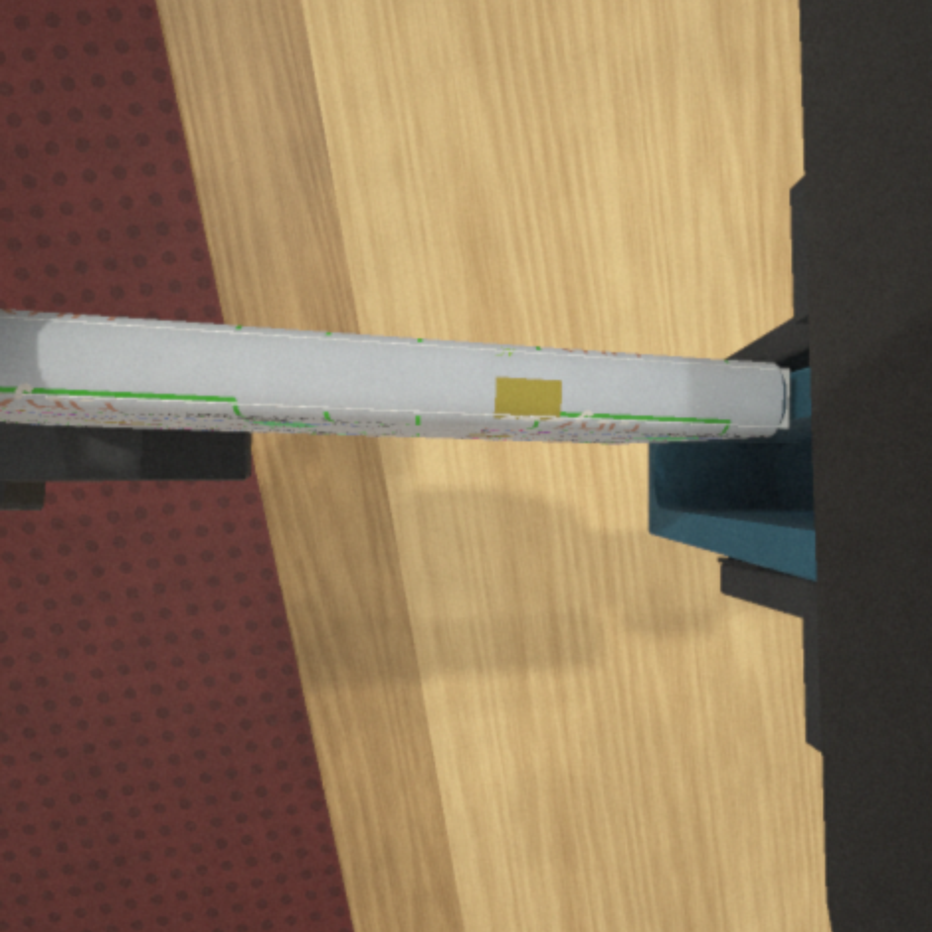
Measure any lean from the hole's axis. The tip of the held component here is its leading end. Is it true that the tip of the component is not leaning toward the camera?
Yes
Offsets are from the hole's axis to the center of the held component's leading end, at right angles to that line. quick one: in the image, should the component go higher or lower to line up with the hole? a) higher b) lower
b
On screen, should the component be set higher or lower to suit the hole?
lower
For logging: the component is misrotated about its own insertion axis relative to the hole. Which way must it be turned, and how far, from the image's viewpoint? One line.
counterclockwise 2 degrees
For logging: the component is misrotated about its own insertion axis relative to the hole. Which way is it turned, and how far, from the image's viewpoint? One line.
clockwise 2 degrees
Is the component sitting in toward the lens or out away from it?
out
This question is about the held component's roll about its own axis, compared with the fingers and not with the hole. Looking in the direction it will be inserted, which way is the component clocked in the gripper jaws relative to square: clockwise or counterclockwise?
Clockwise
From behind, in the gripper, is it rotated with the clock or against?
with
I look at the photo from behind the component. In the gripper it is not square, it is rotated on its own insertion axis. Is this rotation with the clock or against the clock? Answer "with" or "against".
with
